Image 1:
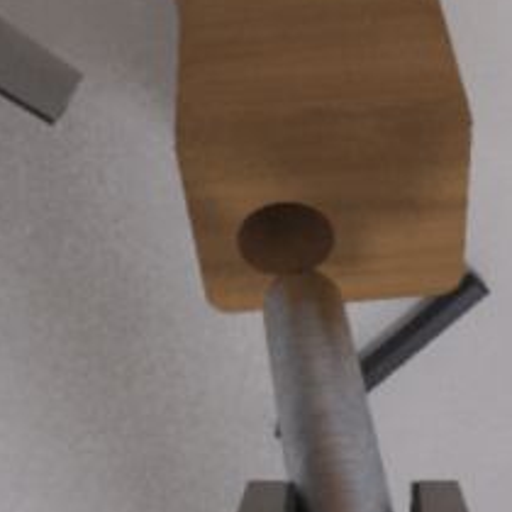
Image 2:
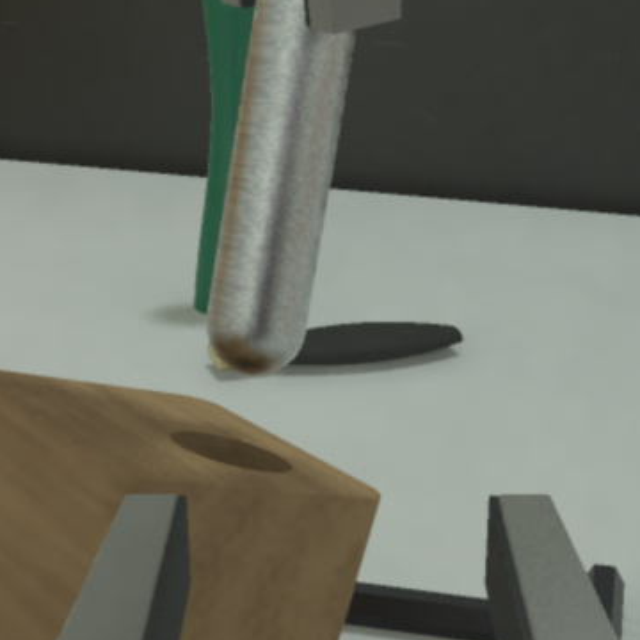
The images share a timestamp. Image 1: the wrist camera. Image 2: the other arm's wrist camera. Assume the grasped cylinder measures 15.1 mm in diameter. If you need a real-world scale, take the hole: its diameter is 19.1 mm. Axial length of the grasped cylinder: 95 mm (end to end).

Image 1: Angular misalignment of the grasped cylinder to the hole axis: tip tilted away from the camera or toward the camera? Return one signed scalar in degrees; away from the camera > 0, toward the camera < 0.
4.6

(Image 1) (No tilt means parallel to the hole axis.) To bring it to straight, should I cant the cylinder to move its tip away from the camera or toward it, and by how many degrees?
Tip toward the camera, 4.6°

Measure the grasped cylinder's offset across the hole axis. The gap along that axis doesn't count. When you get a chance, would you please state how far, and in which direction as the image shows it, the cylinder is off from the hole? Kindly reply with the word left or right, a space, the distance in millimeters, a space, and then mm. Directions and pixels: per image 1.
right 1.8 mm

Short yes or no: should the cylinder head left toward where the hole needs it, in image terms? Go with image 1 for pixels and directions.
Yes
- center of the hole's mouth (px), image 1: (286, 240)
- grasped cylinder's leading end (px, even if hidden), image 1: (298, 284)
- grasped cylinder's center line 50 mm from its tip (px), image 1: (338, 489)
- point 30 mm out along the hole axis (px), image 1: (293, 354)
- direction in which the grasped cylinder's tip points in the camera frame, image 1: [-0.16, -0.70, 0.70]
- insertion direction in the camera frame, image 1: [-0.09, -0.76, 0.65]
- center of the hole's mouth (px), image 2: (231, 451)
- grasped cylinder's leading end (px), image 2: (248, 373)
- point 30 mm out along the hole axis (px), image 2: (284, 259)
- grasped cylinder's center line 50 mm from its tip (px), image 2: (302, 39)
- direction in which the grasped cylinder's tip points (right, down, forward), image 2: [-0.17, 0.98, 0.12]
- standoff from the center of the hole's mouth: 11.9 mm
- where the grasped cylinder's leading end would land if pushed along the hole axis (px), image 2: (227, 447)
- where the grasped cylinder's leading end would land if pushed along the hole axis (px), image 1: (295, 242)

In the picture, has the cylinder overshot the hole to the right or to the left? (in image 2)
It has overshot to the left.

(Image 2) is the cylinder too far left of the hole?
yes
